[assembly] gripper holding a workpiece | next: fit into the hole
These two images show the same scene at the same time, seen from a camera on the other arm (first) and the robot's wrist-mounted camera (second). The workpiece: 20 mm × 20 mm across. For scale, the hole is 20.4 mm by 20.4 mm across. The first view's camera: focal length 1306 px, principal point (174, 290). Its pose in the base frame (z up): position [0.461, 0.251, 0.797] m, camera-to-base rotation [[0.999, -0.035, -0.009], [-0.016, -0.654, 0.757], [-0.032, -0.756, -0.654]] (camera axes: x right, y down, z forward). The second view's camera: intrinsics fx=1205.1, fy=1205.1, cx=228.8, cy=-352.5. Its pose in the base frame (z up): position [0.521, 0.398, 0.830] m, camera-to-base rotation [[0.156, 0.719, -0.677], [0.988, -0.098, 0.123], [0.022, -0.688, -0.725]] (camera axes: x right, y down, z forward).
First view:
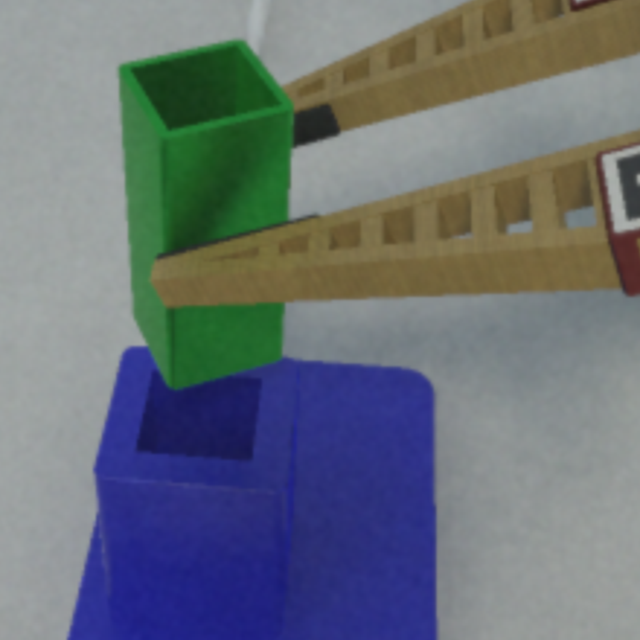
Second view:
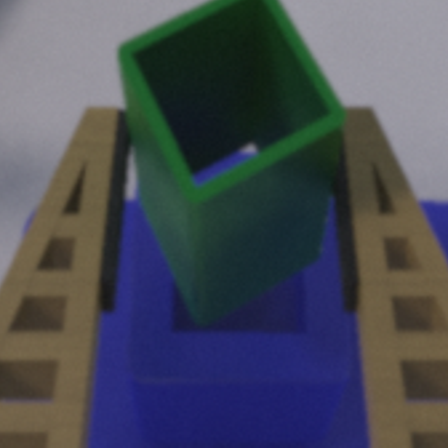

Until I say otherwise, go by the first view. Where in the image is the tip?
(206, 334)

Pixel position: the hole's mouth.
(200, 413)

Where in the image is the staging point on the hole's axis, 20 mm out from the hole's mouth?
(198, 331)

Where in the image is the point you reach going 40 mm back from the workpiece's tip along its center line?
(204, 138)

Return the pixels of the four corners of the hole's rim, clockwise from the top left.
(152, 369), (262, 378), (251, 461), (134, 451)

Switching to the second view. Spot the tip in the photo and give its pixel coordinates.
(229, 224)

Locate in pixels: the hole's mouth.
(238, 259)

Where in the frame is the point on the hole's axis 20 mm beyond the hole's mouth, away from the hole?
(242, 215)

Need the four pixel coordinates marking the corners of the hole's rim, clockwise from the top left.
(175, 191), (300, 192), (306, 332), (171, 332)

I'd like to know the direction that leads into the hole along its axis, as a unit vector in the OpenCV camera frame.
[-0.02, 0.69, 0.73]

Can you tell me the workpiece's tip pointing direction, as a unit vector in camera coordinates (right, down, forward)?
[0.00, 0.68, 0.73]

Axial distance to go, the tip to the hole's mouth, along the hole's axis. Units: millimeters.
21 mm

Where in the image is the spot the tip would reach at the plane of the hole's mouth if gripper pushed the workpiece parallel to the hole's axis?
(226, 271)

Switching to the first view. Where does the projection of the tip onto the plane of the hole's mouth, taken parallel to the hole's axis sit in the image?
(208, 422)

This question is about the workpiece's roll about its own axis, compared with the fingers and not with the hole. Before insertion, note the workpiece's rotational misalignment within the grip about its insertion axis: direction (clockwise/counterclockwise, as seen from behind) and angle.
Counterclockwise, 27.9°

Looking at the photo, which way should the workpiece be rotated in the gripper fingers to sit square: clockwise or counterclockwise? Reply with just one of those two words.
clockwise

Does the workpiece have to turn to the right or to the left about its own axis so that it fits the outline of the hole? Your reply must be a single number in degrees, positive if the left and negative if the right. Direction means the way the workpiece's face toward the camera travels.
27.9

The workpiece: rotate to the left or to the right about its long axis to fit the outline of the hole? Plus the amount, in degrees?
Left, 27.9°

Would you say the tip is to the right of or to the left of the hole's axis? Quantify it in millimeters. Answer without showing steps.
Right, 1 mm

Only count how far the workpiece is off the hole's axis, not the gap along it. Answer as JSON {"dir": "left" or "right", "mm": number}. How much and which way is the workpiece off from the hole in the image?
{"dir": "right", "mm": 1}

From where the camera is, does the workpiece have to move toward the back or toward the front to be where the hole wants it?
back

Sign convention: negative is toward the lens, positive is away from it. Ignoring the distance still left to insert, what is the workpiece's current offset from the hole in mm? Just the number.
-2

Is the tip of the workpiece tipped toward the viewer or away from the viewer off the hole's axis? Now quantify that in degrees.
Away, 1.4°

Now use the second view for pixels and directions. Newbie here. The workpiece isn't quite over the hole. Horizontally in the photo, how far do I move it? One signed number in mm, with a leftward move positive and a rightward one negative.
-2 mm

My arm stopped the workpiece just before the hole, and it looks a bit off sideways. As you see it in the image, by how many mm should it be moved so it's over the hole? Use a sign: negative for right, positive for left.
-2 mm
